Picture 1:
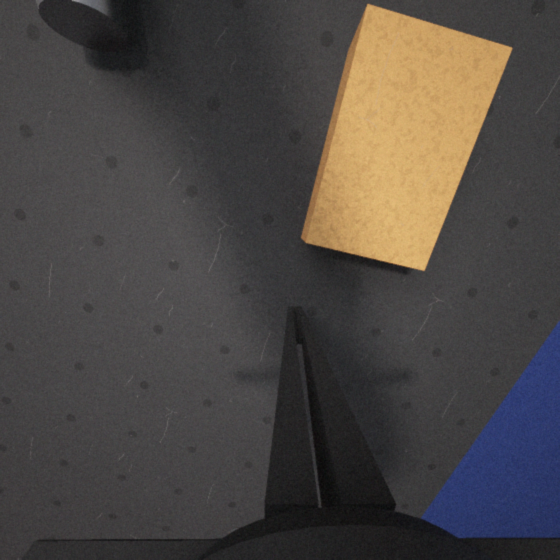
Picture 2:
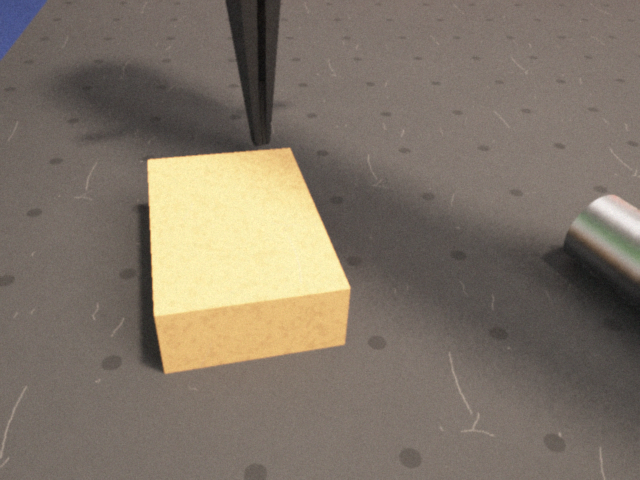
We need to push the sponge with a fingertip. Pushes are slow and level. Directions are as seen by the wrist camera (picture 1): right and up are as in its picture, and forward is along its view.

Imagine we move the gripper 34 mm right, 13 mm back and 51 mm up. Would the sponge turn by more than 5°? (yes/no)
no

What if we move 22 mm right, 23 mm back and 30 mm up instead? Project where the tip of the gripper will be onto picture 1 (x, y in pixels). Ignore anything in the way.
[335, 262]
